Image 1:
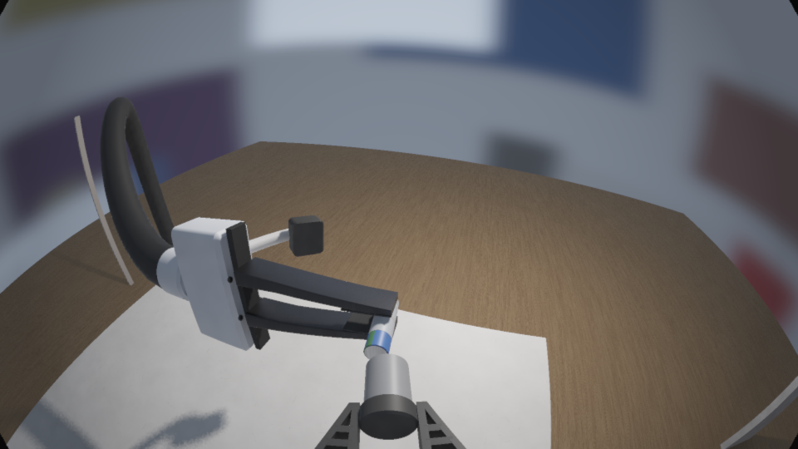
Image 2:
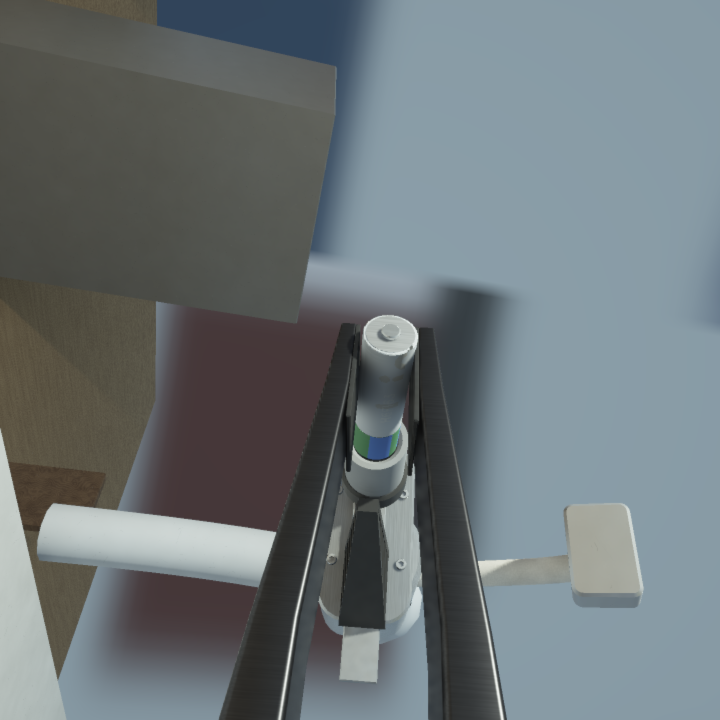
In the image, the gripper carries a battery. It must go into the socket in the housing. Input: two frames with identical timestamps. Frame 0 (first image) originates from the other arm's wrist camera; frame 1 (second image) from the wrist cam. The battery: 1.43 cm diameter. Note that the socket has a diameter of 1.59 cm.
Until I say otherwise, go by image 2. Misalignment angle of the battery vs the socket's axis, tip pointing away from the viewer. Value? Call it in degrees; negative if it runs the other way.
-9
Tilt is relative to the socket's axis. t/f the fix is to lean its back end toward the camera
true
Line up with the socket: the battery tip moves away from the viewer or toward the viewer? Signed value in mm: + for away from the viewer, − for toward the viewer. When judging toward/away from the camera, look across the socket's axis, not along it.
6.1
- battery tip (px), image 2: (374, 441)
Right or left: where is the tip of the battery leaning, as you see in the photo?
left
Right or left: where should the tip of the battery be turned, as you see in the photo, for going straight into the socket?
right
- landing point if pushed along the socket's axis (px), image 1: (375, 368)
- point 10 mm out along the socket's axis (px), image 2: (376, 425)
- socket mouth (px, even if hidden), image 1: (387, 368)
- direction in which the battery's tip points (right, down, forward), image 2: [-0.06, 0.66, 0.75]
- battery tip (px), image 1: (375, 353)
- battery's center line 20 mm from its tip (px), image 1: (381, 330)
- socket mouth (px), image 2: (375, 438)
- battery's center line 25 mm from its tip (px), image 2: (381, 393)
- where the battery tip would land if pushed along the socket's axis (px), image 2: (374, 455)
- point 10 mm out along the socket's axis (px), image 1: (386, 355)
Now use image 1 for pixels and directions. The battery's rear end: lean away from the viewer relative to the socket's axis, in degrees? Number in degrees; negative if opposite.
-3
